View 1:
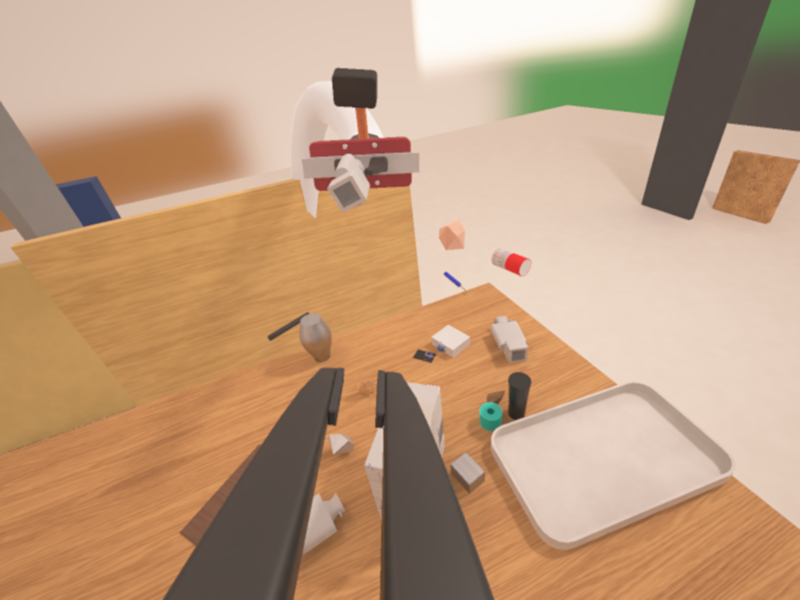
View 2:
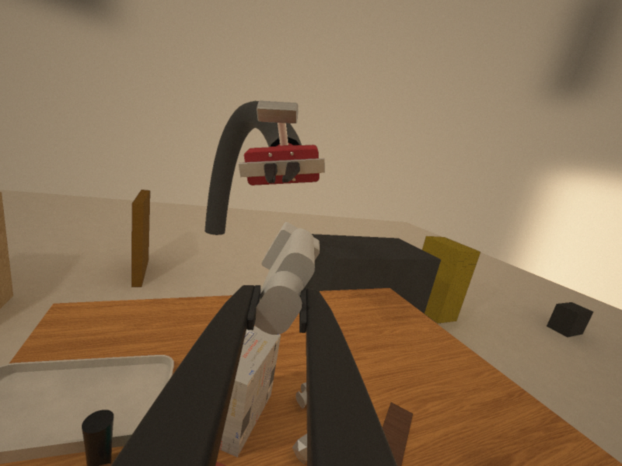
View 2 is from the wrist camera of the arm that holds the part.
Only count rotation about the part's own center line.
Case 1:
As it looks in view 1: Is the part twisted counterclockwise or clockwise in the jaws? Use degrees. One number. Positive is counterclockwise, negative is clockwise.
25.7
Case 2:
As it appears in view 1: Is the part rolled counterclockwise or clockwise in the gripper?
counterclockwise
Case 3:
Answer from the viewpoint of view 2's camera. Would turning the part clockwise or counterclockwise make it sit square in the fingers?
counterclockwise
